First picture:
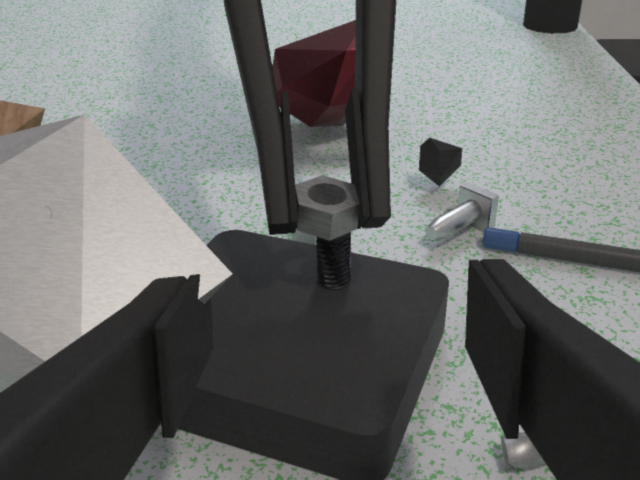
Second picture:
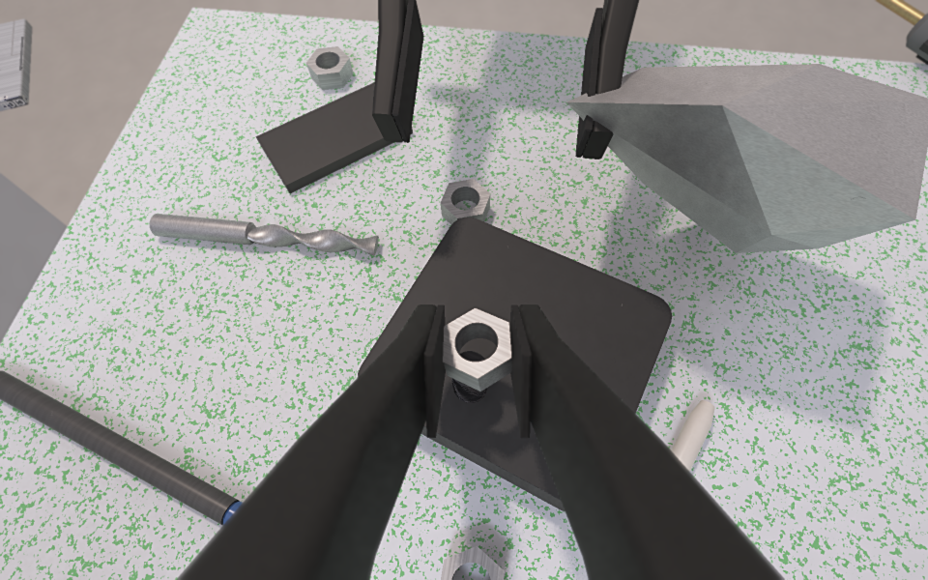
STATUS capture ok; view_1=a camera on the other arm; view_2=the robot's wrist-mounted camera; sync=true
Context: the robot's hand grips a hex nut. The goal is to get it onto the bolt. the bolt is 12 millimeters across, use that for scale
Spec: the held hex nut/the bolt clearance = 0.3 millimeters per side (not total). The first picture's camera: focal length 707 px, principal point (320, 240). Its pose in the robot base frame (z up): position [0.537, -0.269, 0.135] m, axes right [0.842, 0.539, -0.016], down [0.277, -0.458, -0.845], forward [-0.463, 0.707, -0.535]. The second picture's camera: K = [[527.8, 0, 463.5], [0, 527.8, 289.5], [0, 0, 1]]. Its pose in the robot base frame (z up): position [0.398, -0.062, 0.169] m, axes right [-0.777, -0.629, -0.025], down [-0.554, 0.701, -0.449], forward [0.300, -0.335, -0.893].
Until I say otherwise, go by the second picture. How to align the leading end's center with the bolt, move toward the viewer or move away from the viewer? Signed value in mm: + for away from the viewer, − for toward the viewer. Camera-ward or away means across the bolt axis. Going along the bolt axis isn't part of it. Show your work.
The second picture: leading end at (479, 356), bolt at (469, 368)
The first picture: leading end at (324, 220), bolt at (333, 231)
Let g be the gap along the axis, d the offset away from the second picture's camera, and s the offset to the right in the second picture
s ≈ 3.1 mm
In the second picture it looks 3.2 mm out along the axis: 0.31 g + 0.95 d - 0.03 s = 3.2
In the first picture it looks 3.5 mm out along the axis: 0.85 g - 0.52 d - 0.07 s = 3.5
Solving: g = 5.4 mm, d = 1.7 mm
Answer: -1.7
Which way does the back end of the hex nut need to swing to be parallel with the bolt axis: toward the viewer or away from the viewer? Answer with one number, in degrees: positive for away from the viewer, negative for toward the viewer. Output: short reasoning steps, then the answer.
If it were straight, the hex nut would be seen about 19° from end-on
It's seen about 25° from end-on
Its back end leans 25 - 19 = 6° away from the viewer, so its leading end points toward the viewer
Answer: -6
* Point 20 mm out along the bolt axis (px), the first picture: (333, 177)
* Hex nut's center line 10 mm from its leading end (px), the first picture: (327, 194)
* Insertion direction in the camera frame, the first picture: [0.02, 0.84, 0.53]
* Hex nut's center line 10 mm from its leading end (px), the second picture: (476, 342)
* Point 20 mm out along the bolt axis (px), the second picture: (468, 345)
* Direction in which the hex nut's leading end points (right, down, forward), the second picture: [0.11, 0.53, 0.84]
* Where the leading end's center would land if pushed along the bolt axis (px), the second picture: (479, 362)
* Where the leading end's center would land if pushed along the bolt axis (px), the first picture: (324, 234)
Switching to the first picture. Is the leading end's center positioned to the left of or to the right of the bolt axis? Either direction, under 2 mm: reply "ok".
Left
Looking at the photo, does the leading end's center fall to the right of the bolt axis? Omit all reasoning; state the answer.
No
